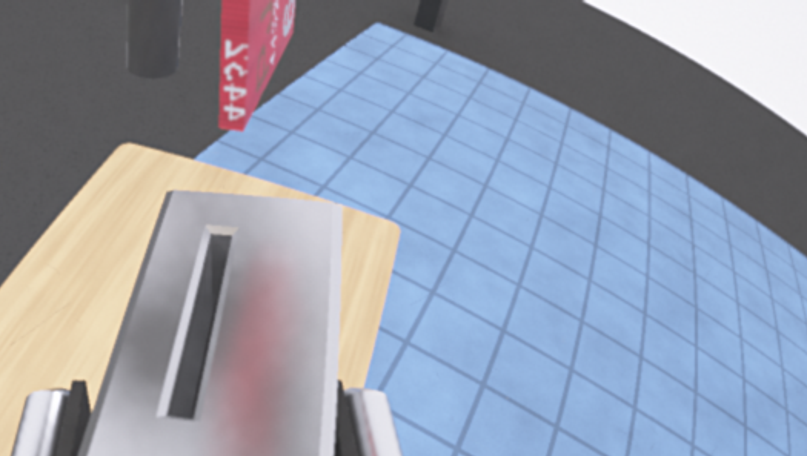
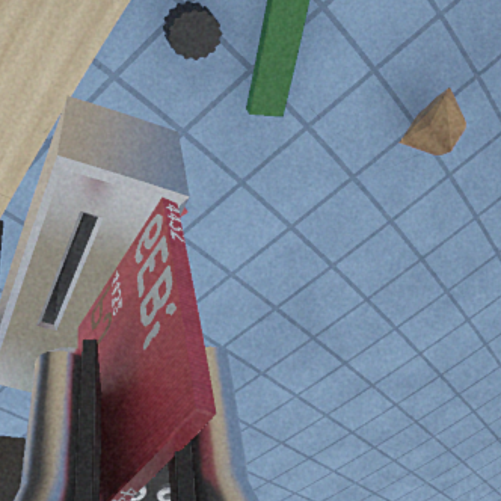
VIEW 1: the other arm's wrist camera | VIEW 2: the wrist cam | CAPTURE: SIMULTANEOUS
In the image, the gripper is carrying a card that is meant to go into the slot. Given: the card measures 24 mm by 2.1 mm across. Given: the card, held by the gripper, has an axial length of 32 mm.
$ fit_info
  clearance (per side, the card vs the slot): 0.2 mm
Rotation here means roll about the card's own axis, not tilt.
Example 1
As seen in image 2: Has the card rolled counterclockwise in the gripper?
No
